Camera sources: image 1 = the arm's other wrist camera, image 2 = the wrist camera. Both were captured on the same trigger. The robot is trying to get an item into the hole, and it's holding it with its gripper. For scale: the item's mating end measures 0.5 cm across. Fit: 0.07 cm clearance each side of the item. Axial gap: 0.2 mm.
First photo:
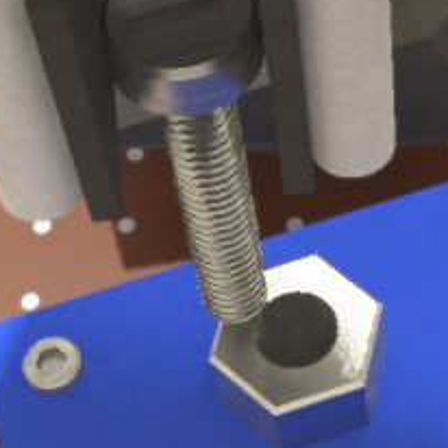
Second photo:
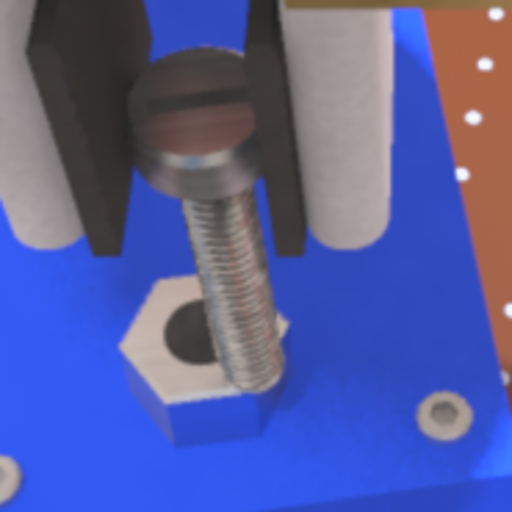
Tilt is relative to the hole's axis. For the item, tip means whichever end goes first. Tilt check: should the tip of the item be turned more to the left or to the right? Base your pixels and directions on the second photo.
left

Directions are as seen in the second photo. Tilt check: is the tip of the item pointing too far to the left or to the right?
right

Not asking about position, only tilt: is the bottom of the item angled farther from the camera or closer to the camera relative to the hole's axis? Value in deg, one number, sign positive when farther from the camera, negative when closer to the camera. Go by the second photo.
2

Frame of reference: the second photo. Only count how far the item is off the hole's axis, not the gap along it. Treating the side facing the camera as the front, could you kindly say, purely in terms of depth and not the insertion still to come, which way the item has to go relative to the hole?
Toward the back

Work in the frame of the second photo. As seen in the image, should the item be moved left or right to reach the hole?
Left

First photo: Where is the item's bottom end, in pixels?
(235, 296)

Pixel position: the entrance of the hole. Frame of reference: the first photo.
(296, 329)

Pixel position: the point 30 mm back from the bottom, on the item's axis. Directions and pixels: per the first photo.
(185, 44)

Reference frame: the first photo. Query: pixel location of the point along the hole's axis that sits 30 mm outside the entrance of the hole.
(252, 99)

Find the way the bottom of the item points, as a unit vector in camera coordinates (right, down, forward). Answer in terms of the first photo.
[0.00, 0.59, 0.81]

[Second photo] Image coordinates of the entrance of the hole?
(203, 331)

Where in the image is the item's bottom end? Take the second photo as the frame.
(252, 367)

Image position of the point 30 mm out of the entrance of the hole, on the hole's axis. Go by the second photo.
(156, 77)

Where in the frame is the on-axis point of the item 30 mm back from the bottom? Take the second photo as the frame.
(204, 131)

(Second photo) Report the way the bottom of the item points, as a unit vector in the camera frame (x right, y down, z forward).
[0.00, 0.59, 0.81]

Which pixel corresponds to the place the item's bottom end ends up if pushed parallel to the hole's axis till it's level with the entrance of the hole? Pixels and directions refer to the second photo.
(252, 368)

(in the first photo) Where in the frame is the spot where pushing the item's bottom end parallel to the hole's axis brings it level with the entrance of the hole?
(235, 297)

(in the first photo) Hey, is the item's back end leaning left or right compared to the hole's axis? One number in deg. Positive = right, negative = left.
1

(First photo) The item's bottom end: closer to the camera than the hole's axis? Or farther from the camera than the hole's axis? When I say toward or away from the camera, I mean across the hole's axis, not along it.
Farther

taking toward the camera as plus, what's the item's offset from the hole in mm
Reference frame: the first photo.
-3.7 mm
